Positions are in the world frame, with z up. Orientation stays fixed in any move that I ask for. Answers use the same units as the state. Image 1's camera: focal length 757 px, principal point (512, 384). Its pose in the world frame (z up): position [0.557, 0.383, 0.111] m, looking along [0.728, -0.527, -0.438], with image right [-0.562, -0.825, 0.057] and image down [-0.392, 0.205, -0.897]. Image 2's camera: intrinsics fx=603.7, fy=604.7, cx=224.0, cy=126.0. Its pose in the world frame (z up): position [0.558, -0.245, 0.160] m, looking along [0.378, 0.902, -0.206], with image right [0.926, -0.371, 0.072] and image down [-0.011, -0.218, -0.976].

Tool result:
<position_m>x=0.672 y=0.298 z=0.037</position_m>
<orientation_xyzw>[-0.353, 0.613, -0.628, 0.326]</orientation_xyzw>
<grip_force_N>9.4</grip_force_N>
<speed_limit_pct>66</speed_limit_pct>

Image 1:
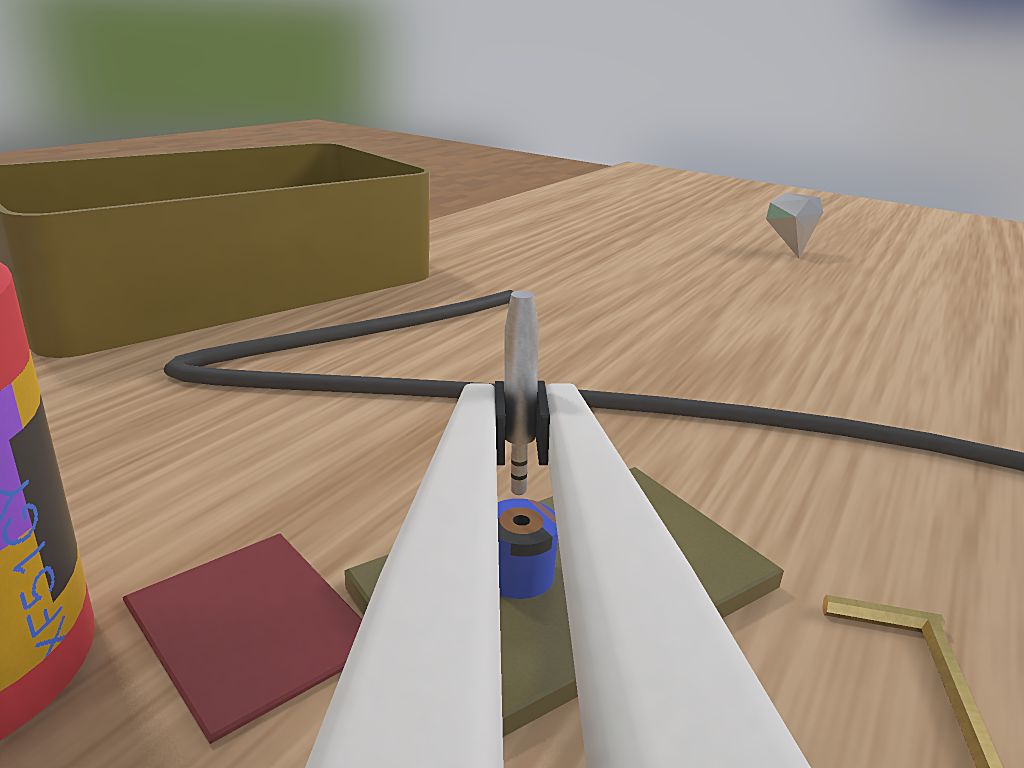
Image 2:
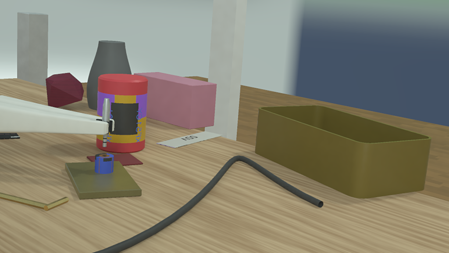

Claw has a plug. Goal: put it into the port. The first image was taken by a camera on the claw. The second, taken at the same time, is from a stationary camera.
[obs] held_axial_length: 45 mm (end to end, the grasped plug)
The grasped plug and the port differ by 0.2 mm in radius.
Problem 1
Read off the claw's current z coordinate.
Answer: 0.037
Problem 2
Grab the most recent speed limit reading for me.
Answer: 66%
